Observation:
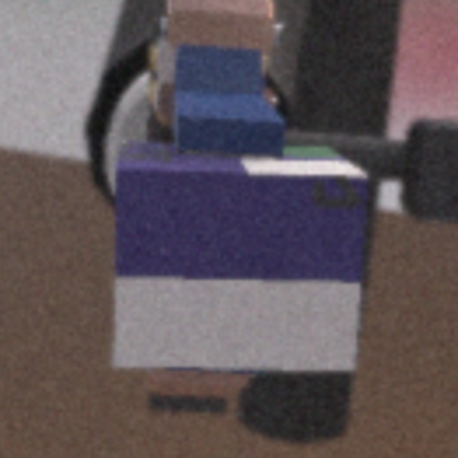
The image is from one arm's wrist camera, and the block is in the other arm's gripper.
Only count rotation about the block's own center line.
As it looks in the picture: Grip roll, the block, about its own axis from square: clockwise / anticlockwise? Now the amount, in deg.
Anticlockwise, 2°
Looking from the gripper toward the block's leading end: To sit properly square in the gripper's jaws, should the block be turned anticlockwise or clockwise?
Anticlockwise
